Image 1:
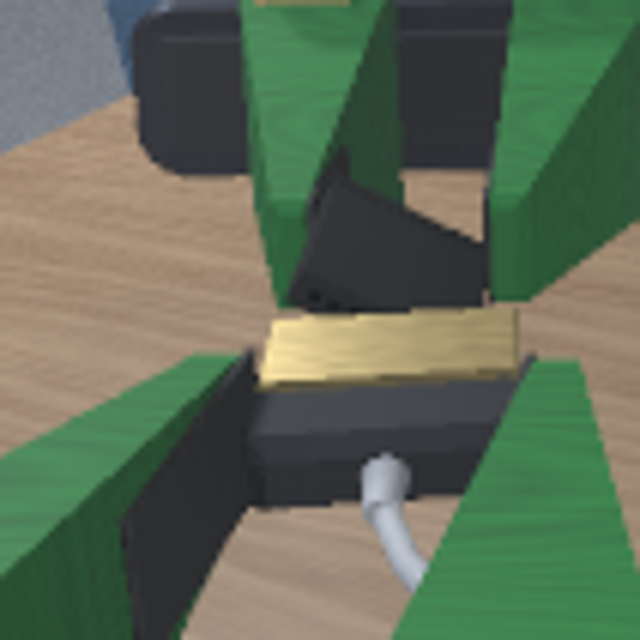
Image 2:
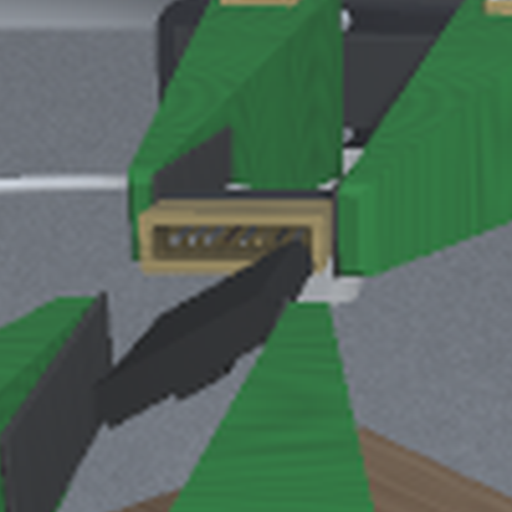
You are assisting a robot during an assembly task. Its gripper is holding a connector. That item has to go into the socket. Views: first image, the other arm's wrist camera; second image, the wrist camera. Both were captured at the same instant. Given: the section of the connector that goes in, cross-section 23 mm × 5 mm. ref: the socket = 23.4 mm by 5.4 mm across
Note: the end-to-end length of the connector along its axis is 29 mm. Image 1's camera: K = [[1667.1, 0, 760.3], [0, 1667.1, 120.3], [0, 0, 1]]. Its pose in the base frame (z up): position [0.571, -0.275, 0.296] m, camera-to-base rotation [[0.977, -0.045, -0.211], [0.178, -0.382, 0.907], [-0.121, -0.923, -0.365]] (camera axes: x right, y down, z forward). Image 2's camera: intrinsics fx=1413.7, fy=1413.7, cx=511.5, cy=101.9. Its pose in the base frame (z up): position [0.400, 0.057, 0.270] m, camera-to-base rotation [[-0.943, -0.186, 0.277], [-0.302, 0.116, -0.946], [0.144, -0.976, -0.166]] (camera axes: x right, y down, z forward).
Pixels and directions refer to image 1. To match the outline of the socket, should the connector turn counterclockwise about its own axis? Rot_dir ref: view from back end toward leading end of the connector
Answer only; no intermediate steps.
no

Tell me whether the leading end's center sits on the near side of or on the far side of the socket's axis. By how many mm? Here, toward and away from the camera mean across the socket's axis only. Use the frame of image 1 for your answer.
far side, 4.6 mm

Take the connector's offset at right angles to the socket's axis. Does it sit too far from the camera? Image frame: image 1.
Yes.

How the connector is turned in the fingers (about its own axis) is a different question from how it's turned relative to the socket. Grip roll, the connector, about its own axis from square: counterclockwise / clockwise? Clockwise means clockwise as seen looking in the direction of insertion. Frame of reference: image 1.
counterclockwise

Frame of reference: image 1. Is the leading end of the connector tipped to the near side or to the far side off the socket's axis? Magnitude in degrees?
near side, 3 degrees

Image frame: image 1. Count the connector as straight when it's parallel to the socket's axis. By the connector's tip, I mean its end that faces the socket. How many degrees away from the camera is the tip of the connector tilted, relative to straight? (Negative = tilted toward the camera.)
-3°

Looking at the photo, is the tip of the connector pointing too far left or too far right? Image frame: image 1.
It's pointing too far left.

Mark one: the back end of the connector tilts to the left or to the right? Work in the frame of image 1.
right
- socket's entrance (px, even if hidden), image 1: (398, 347)
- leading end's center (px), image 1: (382, 327)
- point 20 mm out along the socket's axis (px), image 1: (407, 260)
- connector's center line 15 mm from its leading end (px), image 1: (394, 271)
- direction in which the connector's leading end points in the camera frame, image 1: [0.10, 0.36, -0.93]
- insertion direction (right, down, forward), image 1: [0.14, 0.41, -0.90]
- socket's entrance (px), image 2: (232, 243)
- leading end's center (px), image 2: (237, 291)
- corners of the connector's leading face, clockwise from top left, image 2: (158, 315), (299, 235), (318, 266), (177, 345)
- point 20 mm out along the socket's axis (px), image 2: (204, 274)
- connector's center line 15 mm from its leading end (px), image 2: (212, 325)
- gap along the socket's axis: 11.6 mm
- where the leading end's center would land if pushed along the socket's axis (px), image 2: (251, 272)
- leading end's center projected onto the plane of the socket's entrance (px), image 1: (375, 381)
